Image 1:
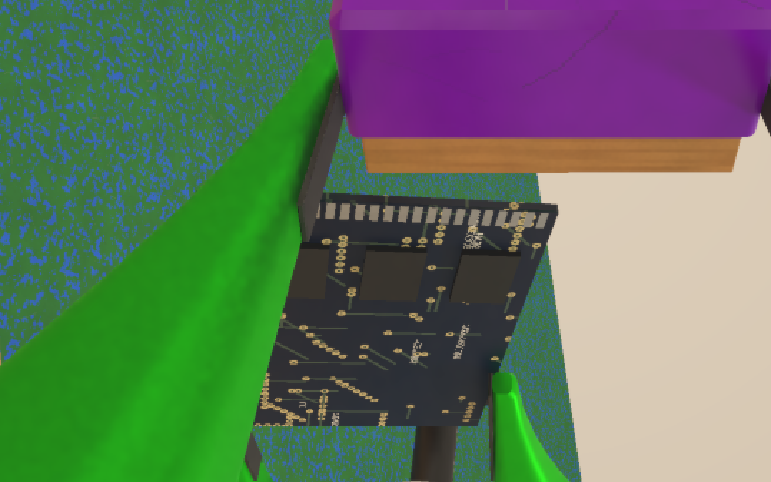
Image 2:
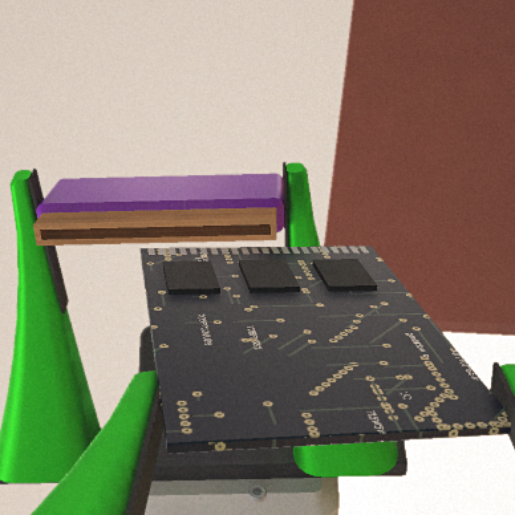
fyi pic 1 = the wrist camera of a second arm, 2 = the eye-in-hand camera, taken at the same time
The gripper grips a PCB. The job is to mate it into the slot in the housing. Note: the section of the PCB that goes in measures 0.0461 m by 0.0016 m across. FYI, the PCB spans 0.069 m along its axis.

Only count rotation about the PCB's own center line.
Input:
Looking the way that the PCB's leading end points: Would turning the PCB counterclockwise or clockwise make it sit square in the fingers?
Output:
counterclockwise
